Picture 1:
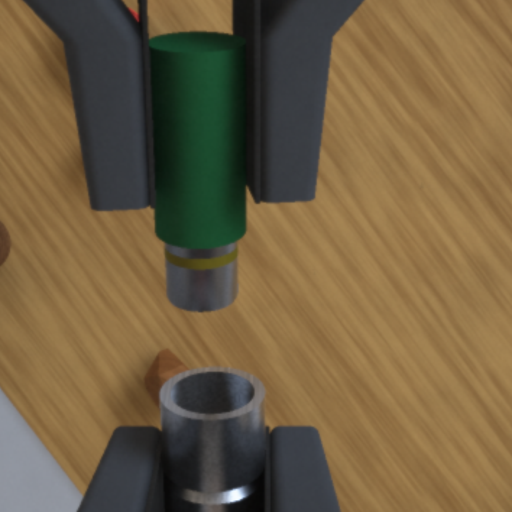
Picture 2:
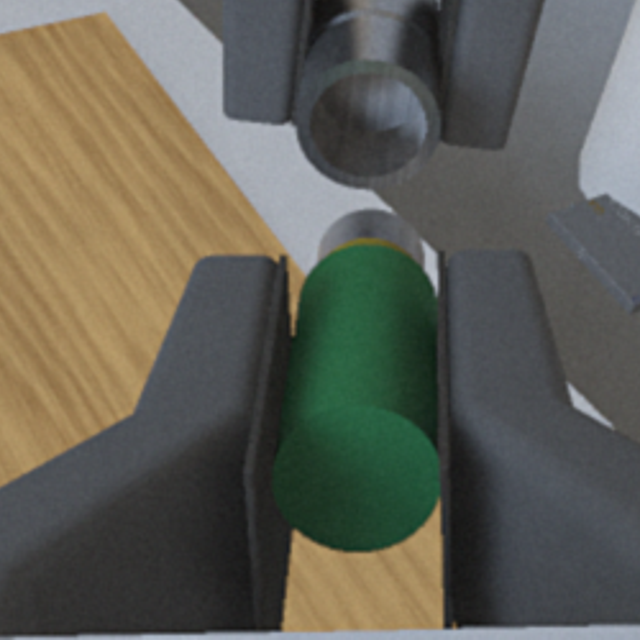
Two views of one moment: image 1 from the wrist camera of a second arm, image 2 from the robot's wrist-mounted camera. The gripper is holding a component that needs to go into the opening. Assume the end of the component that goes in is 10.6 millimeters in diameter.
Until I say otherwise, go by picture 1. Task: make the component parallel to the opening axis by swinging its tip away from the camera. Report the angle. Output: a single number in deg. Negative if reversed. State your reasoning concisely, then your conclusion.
Tip at [202, 295]
30 mm back along its center line: [197, 97]
If it were straight, that would be at [197, 93]
The difference has a component of 3.2 px nearer to the camera
At about 1.45 px/mm, that's 3.2 / 1.45 = 2.2 mm
Its tail end leans asin(2.2 / 30) = 4° that way, so its tip points further from the camera
Answer: -4

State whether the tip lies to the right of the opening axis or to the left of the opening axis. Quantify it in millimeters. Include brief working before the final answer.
Tip at [202, 295], opening at [212, 391]
Gap along the axis ≈ 11.3 mm
Pushed straight in, it lands at [204, 363]
Its miss has a component of 7.8 px to the left
Scale that way ≈ 6.8 px/mm
Offset = 7.8 / 6.8 = 1.1 mm
Answer: left, 1.1 mm

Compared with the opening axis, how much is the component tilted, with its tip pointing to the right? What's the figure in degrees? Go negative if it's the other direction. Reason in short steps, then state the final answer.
Tip at [202, 295]
30 mm back along its center line: [197, 97]
If it were straight, that would be at [197, 93]
The difference has a component of 0.1 px to the right
At about 7.4 px/mm, that's 0.1 / 7.4 = 0.0 mm
Its tail end leans asin(0.0 / 30) = 0° that way
Answer: 0

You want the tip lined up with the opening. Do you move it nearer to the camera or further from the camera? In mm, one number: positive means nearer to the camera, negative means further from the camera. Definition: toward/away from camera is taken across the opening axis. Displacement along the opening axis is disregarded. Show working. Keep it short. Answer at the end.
Picture 1: tip at [202, 295], opening at [212, 391]
Picture 2: tip at [371, 255], opening at [367, 125]
Let g be the gap along the axis, d the offset away from picture 1's camera, and s the offset to the right in picture 1
s ≈ -1.2 mm
In picture 1 it looks 14.1 mm out along the axis: 0.87 g + 0.5 d = 14.1
In picture 2 it looks 12.7 mm out along the axis: 0.45 g + 0.89 d + 0.02 s = 12.7
Solving: g = 11.3 mm, d = 8.6 mm
Answer: 8.6
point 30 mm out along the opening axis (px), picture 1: [208, 191]
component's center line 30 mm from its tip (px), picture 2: [360, 425]
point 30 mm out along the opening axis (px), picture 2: [356, 282]
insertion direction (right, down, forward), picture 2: [0.00, -0.35, 0.94]
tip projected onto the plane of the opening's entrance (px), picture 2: [374, 199]

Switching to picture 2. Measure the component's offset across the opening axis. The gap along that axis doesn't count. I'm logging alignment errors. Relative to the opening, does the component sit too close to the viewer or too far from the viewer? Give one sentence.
It sits too far from the viewer.
